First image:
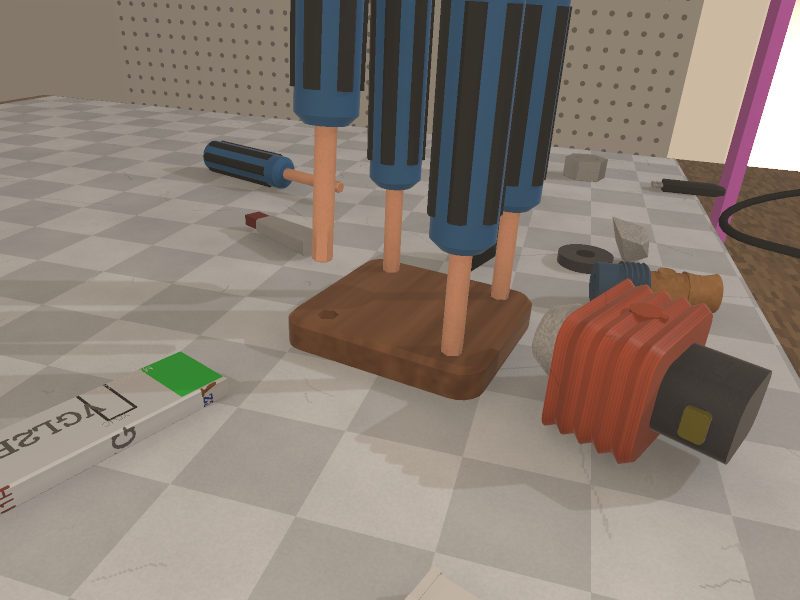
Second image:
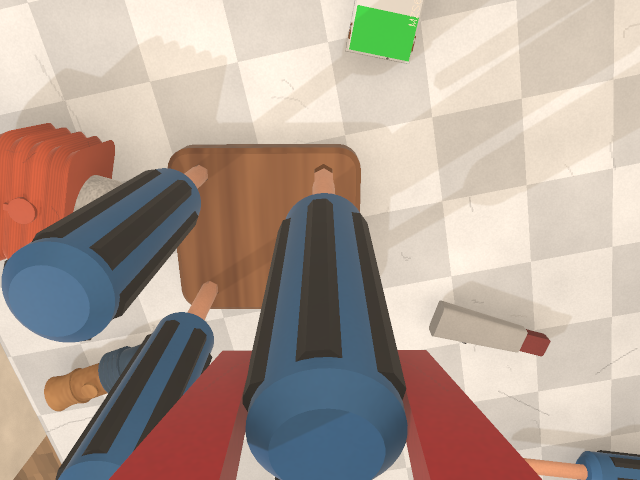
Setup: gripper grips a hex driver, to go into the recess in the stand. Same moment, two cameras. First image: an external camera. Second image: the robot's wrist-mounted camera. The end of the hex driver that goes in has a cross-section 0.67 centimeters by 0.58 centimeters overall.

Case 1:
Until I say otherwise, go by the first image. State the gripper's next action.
Tilt the hex driver's tail end 2 degrees to the left and 3 degrees toward the viewer, pivoting on its leading end. Turn it 2 degrees anticlockwise, as seen from its tail end. Move the hex driver 0.002 m to the right and 0.003 m away from the viewer. Then slide it straight in.
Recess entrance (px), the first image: [327, 314]
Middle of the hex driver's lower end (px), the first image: [322, 259]
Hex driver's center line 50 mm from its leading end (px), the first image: [326, 96]
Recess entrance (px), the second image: [323, 173]
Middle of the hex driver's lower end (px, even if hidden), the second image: [323, 177]
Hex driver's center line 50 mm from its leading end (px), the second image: [324, 239]
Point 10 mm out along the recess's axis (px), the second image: [323, 179]
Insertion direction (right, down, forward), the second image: [0.00, -0.35, 0.94]
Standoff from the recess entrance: 0.021 m
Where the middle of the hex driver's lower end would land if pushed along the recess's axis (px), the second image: [323, 165]
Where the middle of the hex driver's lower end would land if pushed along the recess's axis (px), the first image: [322, 318]
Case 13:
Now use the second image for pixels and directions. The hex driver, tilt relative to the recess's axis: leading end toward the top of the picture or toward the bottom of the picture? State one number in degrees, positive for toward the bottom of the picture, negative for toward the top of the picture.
-4
